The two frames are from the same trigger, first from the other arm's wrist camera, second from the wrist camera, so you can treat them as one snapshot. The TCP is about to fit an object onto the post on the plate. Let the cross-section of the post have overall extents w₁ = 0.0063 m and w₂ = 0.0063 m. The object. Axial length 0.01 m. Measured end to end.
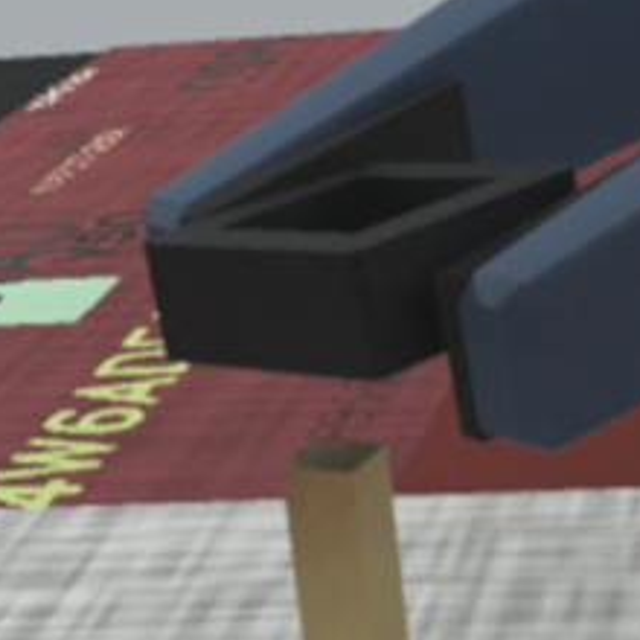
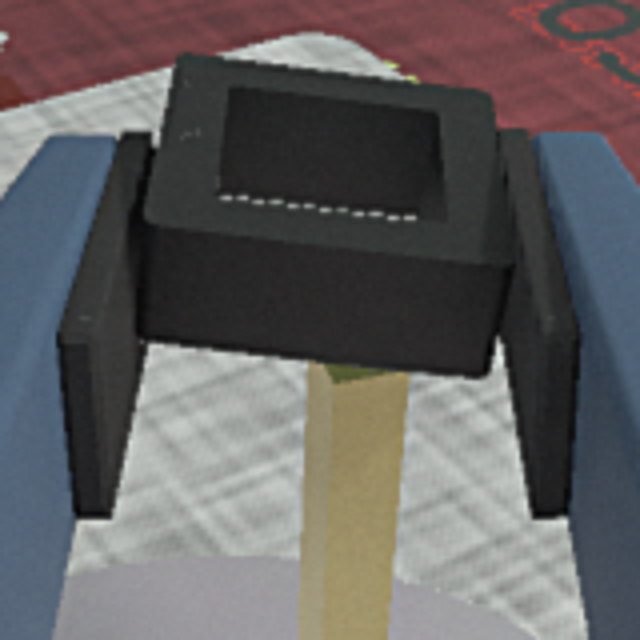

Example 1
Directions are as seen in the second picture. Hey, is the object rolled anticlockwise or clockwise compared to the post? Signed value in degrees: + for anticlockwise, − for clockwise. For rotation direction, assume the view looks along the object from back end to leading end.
-20

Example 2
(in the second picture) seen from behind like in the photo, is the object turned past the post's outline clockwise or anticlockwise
clockwise

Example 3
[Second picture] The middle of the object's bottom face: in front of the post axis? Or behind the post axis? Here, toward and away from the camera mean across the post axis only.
In front

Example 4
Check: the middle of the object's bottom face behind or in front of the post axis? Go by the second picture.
In front

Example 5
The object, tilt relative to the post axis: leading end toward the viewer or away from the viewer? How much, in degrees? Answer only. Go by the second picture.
1° toward

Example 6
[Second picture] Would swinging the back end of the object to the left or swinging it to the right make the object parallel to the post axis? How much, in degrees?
5° left

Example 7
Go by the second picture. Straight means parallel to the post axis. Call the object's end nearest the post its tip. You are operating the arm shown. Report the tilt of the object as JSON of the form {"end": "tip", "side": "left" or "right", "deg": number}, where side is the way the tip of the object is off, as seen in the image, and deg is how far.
{"end": "tip", "side": "left", "deg": 5}
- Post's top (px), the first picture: (334, 455)
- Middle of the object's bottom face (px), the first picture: (379, 324)
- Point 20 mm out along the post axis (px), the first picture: (305, 210)
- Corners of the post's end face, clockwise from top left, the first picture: (280, 467), (316, 439), (386, 443), (352, 472)
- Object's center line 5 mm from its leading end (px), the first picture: (368, 262)
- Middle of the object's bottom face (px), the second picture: (315, 264)
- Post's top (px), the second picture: (358, 353)
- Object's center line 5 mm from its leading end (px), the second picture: (324, 207)
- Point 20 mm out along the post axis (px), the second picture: (372, 133)
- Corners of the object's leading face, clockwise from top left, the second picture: (165, 159), (470, 196), (491, 384), (131, 343)
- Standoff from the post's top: 10.5 mm
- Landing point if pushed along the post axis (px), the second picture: (311, 375)
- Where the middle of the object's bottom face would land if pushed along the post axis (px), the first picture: (394, 451)
